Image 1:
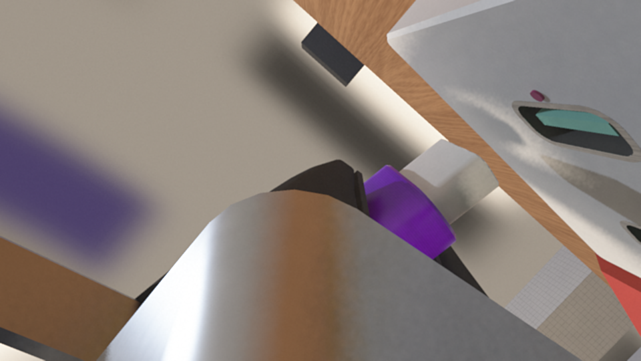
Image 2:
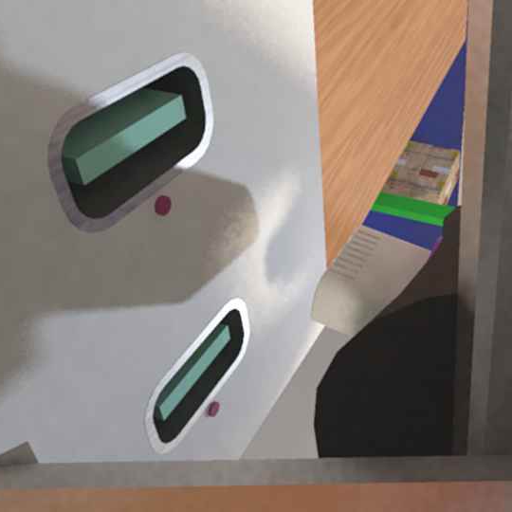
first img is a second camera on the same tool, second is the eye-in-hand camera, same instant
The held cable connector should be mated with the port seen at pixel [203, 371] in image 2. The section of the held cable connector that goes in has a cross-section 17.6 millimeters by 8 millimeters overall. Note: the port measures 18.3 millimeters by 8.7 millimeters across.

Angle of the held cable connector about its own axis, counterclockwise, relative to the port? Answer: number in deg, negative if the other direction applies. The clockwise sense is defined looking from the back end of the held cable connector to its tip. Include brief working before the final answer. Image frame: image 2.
Across its tip, its midline runs from (332, 290) to (341, 247)
Matched to the port, that would run from (333, 289) to (340, 249)
So it's rolled about 5° clockwise
So: -5
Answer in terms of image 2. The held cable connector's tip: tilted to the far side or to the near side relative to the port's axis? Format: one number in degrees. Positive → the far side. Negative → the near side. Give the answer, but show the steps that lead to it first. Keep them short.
Tip at (336, 270)
10 mm back along its center line: (402, 295)
If it were straight, that would be at (403, 286)
The difference has a component of 2.6 px to the far side
At about 1.74 px/mm, that's 2.6 / 1.74 = 1.5 mm
Its back end leans asin(1.5 / 10) = 9° that way, so its tip points to the near side
So: -9
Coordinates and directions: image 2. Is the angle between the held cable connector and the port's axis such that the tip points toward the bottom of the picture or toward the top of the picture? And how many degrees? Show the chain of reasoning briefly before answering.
Tip at (336, 270)
10 mm back along its center line: (402, 295)
If it were straight, that would be at (403, 286)
The difference has a component of 7.3 px toward the bottom of the picture
At about 7.14 px/mm, that's 7.3 / 7.14 = 1.0 mm
Its back end leans asin(1.0 / 10) = 6° that way, so its tip points toward the top of the picture
So: 6° up
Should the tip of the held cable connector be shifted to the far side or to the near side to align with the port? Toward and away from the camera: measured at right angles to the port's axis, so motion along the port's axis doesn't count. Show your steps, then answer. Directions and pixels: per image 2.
Image 2: tip at (336, 270), port at (203, 371)
Image 1: tip at (468, 160), port at (568, 128)
Let g be the gap along the axis, d the offset away from image 2's camera, and s the offset downward in image 2
s ≈ -17.5 mm
In image 2 it looks 12.1 mm out along the axis: 0.88 g + 0.47 d + 0.06 s = 12.1
In image 1 it looks -9.6 mm across the axis (right is positive): -0.99 d - 0.12 s = -9.6
Solving: g = 8.6 mm, d = 11.8 mm
So: near side
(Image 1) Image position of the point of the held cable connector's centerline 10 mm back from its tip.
(427, 192)
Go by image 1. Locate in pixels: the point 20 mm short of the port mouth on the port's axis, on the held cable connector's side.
(472, 233)
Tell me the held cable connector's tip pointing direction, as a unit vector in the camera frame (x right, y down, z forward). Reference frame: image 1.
[0.78, -0.63, -0.06]
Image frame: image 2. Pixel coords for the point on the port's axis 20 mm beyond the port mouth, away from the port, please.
(354, 419)
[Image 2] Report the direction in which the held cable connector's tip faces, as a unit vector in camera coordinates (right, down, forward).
[-0.93, -0.35, 0.12]
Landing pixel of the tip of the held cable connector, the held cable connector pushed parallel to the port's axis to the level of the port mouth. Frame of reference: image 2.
(282, 256)
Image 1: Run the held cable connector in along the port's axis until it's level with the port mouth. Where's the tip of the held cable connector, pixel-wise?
(498, 126)
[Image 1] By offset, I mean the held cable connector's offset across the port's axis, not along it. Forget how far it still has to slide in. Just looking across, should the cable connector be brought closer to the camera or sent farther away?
closer
